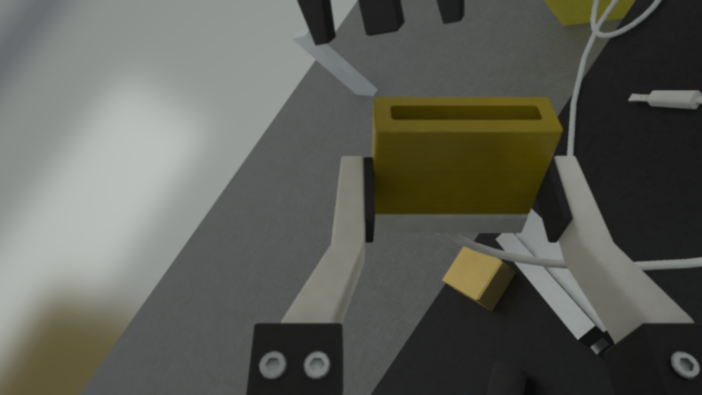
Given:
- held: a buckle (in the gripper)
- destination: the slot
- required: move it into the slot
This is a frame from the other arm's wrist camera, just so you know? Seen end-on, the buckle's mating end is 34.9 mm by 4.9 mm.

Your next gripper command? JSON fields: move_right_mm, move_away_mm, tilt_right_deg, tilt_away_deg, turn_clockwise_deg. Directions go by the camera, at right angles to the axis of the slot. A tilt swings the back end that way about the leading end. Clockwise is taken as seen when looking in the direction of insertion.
{"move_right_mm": 19.6, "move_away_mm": 4.5, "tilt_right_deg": 17, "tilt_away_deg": -13, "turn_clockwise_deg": -18}
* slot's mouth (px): [465, 112]
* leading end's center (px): [386, 30]
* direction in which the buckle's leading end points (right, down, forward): [0.25, 0.83, 0.50]
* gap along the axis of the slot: 21.5 mm
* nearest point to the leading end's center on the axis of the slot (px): [483, 28]
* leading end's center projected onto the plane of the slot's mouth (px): [381, 115]
